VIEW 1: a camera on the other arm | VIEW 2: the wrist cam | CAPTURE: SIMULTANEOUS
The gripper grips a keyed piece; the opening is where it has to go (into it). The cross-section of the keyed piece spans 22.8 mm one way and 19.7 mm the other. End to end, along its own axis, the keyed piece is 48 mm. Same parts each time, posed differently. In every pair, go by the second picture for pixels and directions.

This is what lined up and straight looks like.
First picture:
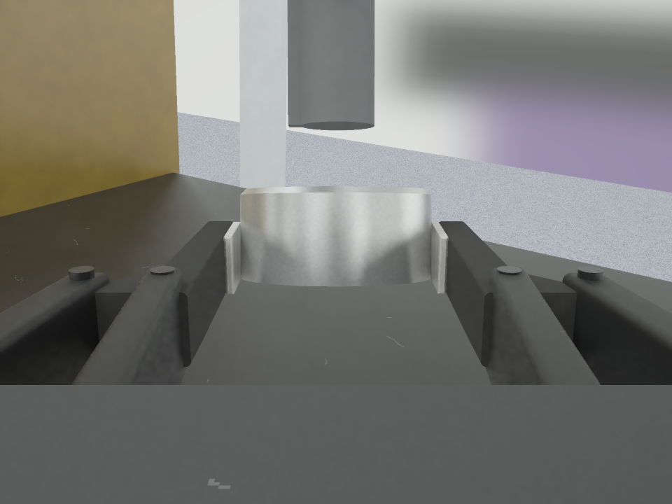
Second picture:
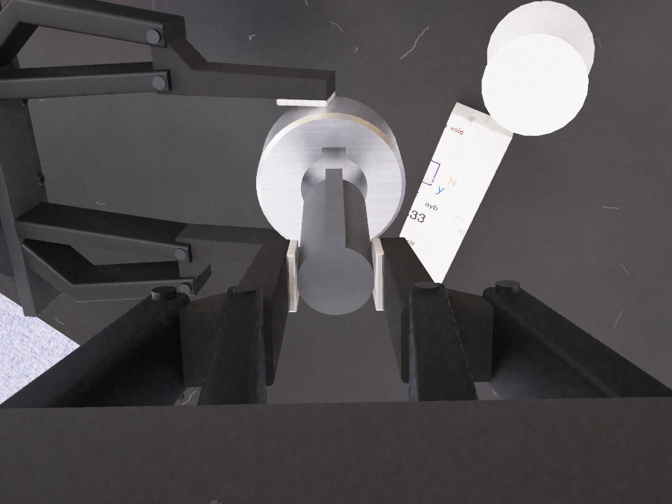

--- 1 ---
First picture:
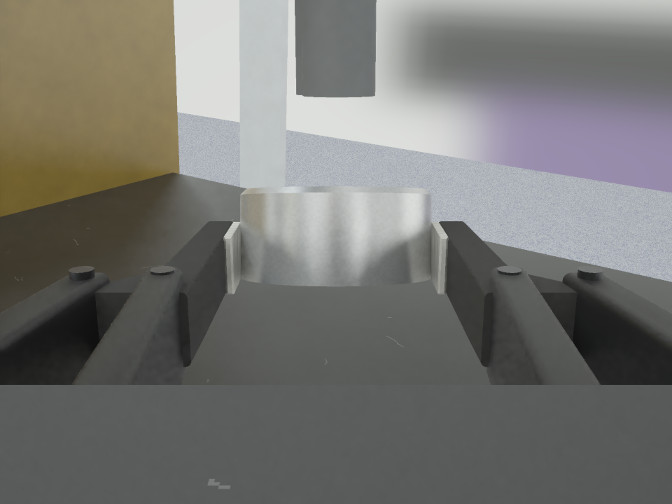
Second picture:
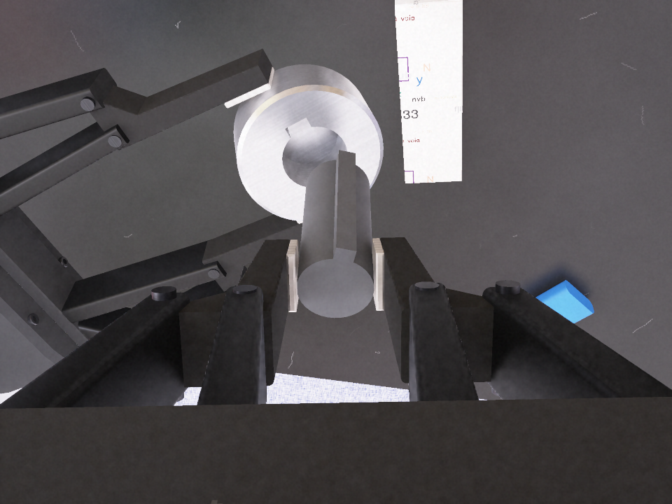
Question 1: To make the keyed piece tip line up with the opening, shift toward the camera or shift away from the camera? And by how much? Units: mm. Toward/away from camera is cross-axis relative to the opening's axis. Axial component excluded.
0 mm
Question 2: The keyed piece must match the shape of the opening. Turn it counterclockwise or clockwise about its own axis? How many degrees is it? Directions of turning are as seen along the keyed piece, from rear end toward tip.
counterclockwise, 38°
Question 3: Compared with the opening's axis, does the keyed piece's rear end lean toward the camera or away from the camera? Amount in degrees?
away, 2°
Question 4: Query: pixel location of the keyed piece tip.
(337, 187)
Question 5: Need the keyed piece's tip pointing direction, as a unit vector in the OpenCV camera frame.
[0.02, -0.61, 0.80]
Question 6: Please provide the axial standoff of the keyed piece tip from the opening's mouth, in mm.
25 mm

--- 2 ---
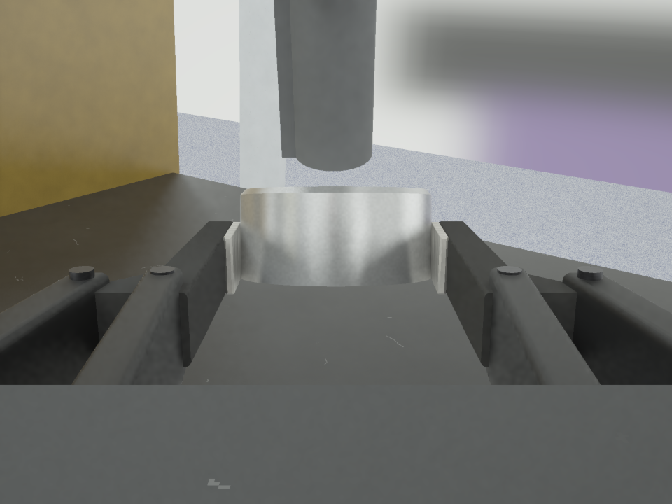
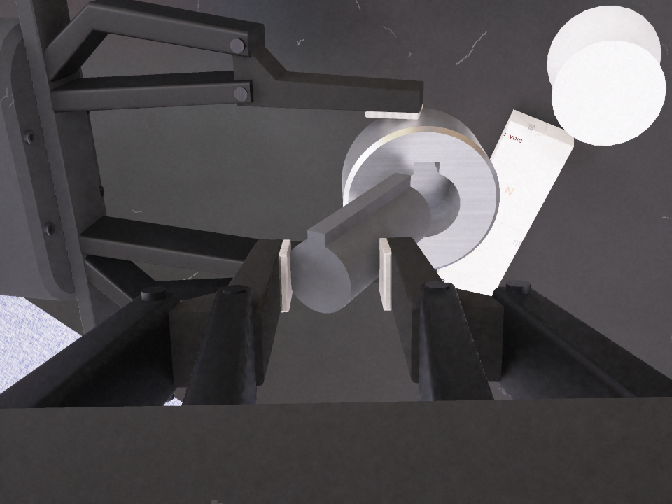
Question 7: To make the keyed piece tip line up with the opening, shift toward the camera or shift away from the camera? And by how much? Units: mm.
away, 3 mm
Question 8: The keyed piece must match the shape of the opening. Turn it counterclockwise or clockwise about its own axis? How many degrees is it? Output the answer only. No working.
0°
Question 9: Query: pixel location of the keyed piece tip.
(401, 214)
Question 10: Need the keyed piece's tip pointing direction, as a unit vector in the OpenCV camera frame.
[0.52, -0.38, 0.77]
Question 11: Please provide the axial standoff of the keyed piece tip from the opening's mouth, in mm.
9 mm

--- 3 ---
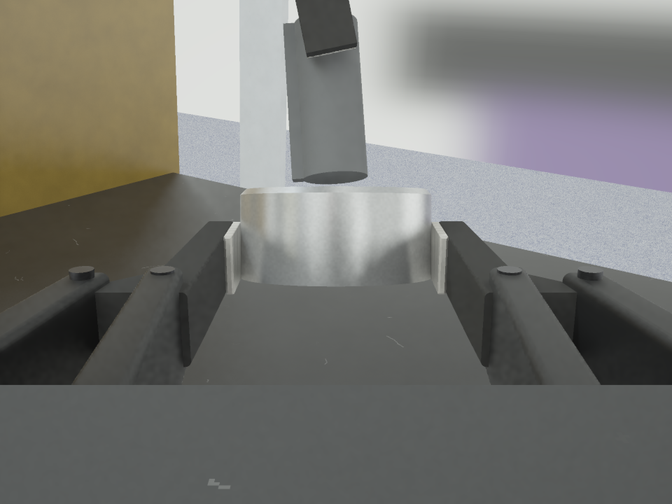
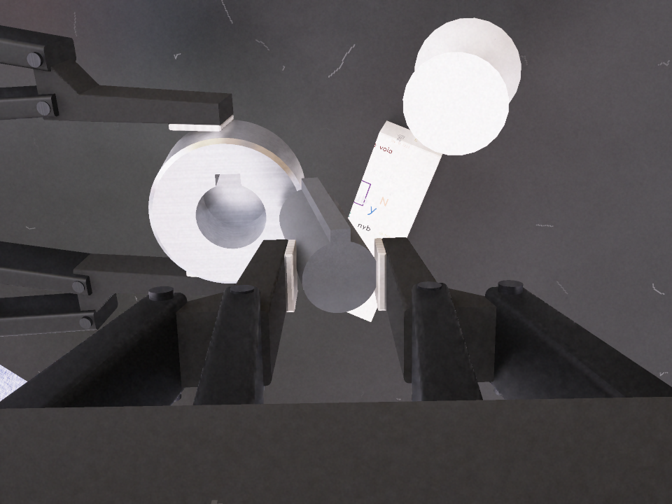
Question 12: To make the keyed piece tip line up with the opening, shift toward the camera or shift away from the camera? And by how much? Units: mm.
away, 4 mm
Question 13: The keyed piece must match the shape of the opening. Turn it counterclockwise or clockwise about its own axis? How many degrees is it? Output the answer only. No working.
counterclockwise, 1°
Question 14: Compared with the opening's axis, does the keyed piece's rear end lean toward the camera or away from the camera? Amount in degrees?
toward, 5°
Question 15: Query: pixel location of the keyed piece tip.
(310, 217)
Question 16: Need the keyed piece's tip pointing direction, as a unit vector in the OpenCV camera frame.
[-0.19, -0.36, 0.91]
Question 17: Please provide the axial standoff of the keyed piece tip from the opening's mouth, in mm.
4 mm
